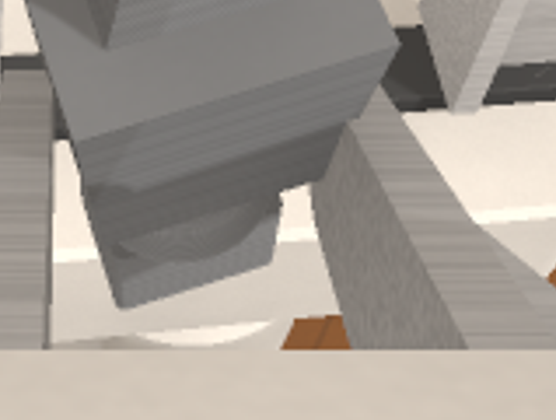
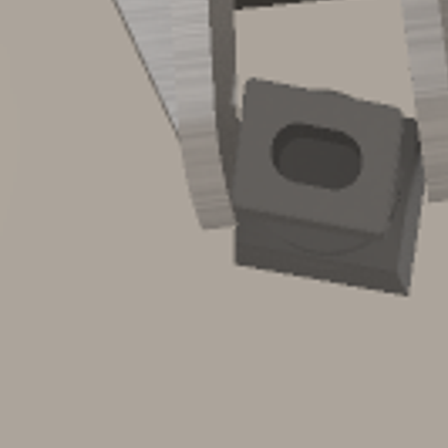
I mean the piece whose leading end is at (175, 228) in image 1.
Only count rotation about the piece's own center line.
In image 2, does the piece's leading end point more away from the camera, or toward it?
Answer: toward

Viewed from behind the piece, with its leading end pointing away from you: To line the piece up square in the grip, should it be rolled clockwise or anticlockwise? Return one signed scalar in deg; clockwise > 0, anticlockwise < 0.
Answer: 17

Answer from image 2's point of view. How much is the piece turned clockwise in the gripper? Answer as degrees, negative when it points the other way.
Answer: 17

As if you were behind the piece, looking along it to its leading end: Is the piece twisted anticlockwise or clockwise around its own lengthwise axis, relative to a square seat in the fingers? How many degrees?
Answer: 17° anticlockwise

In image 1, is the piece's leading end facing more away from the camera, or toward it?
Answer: away
